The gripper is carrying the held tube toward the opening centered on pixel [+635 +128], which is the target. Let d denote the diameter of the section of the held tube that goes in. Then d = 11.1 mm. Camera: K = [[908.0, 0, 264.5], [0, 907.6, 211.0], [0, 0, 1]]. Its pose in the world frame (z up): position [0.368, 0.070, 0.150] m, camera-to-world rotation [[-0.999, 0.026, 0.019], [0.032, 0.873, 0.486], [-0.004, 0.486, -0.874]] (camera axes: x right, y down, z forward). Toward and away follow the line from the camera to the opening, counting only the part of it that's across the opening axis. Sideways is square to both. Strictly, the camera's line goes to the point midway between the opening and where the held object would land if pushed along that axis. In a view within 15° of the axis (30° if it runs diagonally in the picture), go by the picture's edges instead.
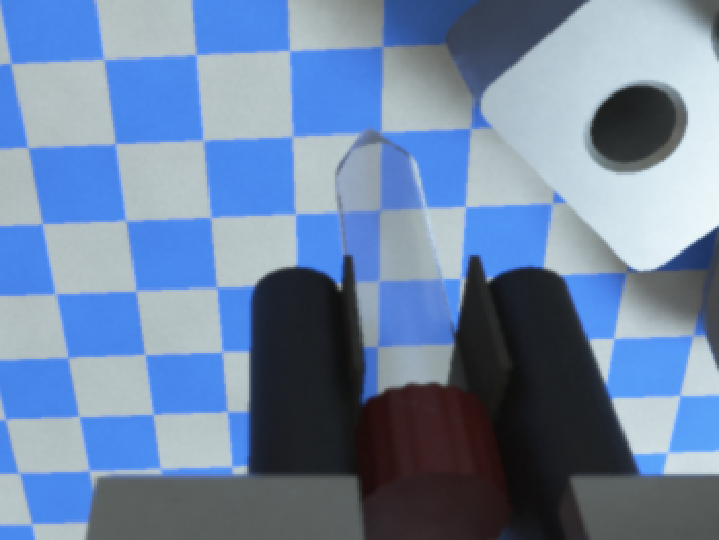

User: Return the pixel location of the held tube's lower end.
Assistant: (369, 136)
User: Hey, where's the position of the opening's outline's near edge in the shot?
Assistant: (619, 94)
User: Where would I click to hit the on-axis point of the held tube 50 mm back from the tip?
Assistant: (415, 416)
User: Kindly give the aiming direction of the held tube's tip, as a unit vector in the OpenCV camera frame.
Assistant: [0.00, -0.61, 0.79]
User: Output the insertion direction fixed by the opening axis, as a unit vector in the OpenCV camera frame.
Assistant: [0.00, -0.49, 0.87]
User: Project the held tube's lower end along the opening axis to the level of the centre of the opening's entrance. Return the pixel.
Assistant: (367, 127)
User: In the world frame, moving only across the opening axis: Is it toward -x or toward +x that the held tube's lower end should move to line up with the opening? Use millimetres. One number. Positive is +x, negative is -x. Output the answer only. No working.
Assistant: -39
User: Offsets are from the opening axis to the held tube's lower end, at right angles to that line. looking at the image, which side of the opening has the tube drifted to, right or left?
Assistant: left
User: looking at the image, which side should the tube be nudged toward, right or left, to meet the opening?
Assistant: right
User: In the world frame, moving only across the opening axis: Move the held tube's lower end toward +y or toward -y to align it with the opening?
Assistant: +y
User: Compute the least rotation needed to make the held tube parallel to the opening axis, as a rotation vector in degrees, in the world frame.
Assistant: [9, 0, 0]
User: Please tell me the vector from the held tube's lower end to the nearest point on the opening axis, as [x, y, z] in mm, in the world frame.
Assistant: [-38.7, 1.3, 0.0]
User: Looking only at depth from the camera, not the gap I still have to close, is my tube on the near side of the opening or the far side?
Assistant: It's on the near side.
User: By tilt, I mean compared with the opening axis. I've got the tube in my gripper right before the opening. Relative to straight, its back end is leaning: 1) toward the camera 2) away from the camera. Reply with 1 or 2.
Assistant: 2
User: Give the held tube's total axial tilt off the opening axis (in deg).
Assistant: 8.8°
